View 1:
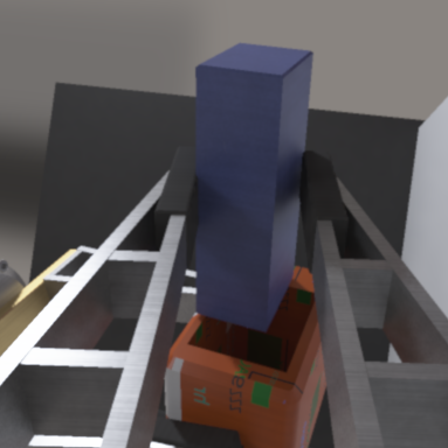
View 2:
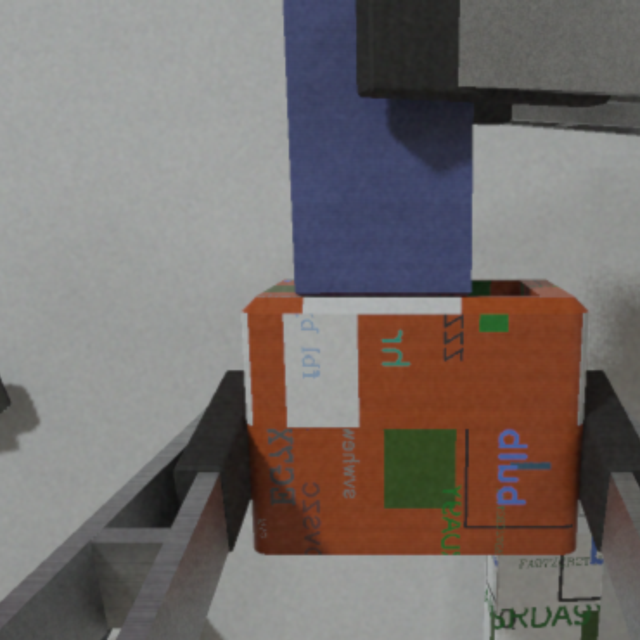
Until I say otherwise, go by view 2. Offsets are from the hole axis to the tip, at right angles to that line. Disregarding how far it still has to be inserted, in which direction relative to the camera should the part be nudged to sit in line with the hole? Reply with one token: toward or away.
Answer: away
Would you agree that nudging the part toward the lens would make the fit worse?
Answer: Yes
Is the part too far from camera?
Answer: No
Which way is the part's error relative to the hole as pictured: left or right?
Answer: Left
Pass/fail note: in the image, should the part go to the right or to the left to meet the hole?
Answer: To the right
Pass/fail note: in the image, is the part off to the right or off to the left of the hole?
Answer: Off to the left
